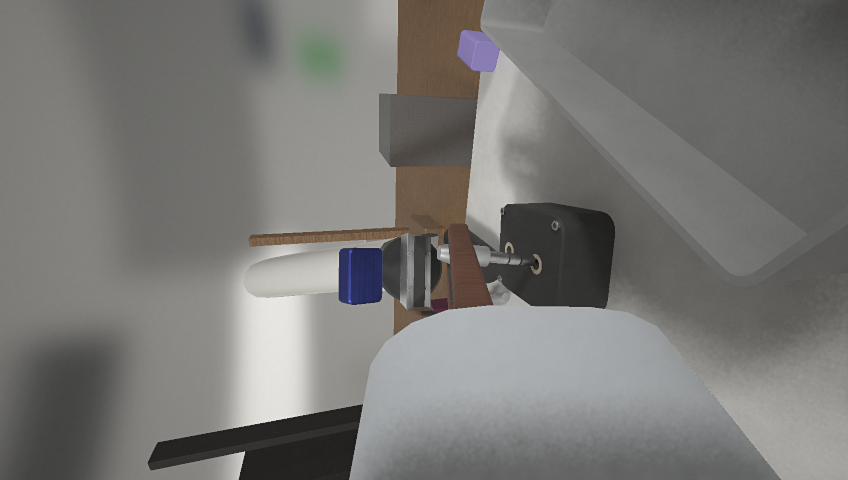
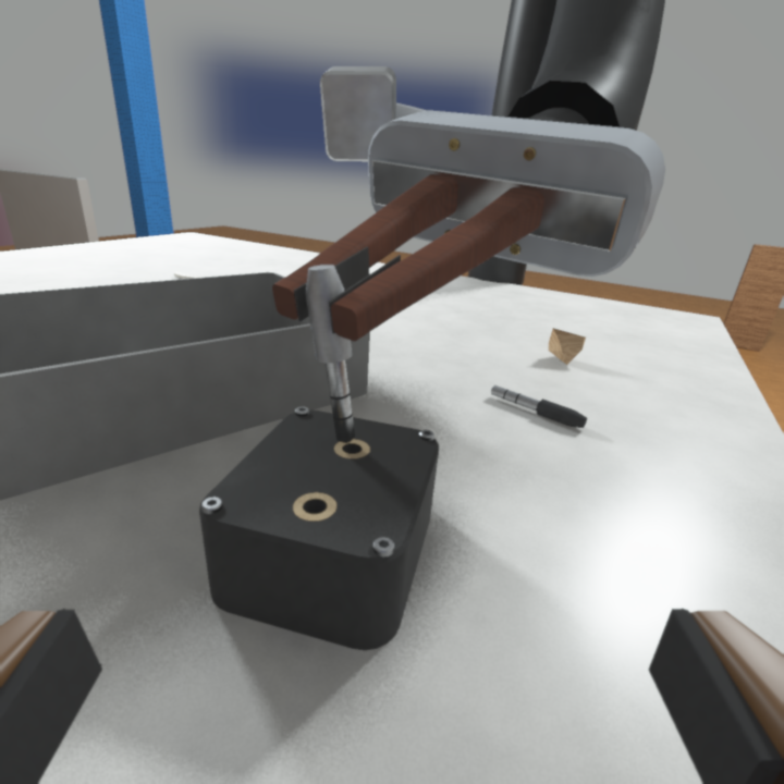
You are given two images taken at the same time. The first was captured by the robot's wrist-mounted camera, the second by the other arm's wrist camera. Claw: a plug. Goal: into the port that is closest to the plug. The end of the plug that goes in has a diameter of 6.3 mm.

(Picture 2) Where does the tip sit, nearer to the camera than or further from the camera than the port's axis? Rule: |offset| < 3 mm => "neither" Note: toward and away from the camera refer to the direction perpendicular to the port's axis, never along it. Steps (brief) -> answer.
Picture 2: tip at [346, 439], port at [352, 448]
Picture 1: tip at [533, 260], port at [535, 264]
Let g be the gap along the axis, d the offset away from picture 2's camera, and s the offset to the right in picture 2
s ≈ -2.1 mm
In picture 2 it looks 2.9 mm out along the axis: 0.84 g + 0.54 d = 2.9
In picture 1 it looks 1.0 mm out along the axis: 0.85 g - 0.53 d + 0.01 s = 1.0
Solving: g = 2.3 mm, d = 1.8 mm
Answer: neither
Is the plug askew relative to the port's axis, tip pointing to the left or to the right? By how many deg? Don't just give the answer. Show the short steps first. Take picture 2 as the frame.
Tip at [346, 439]
50 mm back along its center line: [324, 292]
If it were straight, that would be at [350, 292]
The difference has a component of 25.6 px to the left
At about 3.44 px/mm, that's 25.6 / 3.44 = 7.4 mm
Its rear end leans asin(7.4 / 50) = 9° that way, so its tip points to the right
Answer: 9 deg right
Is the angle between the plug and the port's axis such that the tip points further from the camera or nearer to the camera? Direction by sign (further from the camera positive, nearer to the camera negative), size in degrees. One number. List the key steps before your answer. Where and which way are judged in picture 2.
Tip at [346, 439]
50 mm back along its center line: [324, 292]
If it were straight, that would be at [350, 292]
The difference has a component of 1.0 px further from the camera
At about 0.84 px/mm, that's 1.0 / 0.84 = 1.2 mm
Its rear end leans asin(1.2 / 50) = 1° that way, so its tip points nearer to the camera
Answer: -1
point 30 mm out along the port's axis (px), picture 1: [488, 268]
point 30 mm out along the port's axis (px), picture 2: [355, 366]
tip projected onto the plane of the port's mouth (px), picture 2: [345, 445]
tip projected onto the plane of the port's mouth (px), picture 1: [537, 260]
